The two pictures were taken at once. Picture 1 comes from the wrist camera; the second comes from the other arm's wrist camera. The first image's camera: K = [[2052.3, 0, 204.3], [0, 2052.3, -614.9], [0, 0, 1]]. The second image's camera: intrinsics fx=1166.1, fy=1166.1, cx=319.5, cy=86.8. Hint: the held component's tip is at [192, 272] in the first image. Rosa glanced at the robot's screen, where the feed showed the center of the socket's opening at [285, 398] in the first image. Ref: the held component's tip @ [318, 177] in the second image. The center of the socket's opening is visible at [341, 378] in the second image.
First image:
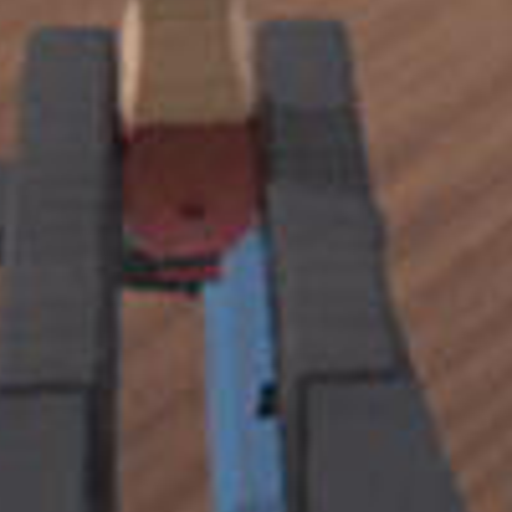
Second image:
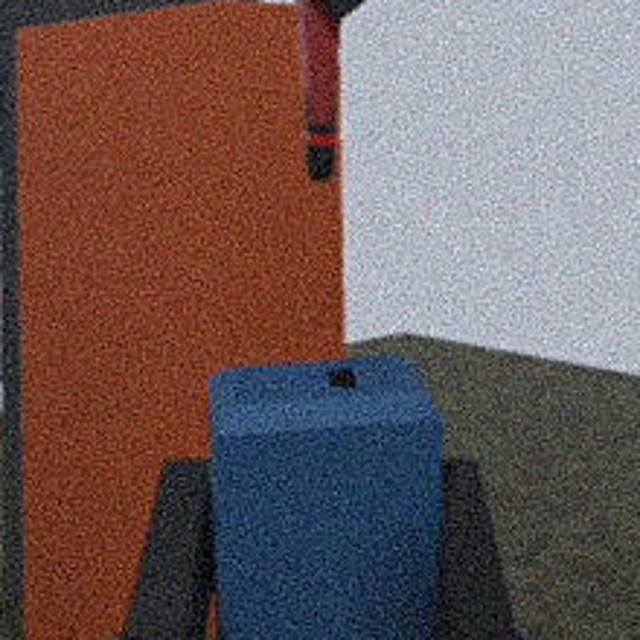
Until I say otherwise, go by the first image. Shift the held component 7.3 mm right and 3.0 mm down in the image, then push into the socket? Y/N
Yes. It's already straight, so go ahead.
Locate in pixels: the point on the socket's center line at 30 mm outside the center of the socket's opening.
[297, 293]
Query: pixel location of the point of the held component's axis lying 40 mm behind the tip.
[186, 70]
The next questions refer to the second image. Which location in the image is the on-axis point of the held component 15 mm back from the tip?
[317, 18]
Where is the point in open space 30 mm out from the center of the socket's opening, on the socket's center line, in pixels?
[341, 98]
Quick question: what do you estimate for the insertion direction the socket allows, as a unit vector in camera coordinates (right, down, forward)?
[0.00, 0.98, 0.22]
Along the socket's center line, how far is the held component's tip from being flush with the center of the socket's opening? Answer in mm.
24.2 mm
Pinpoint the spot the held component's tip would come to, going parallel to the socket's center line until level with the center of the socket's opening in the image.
[319, 414]
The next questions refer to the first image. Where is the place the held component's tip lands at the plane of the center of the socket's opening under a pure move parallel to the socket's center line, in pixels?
[195, 358]
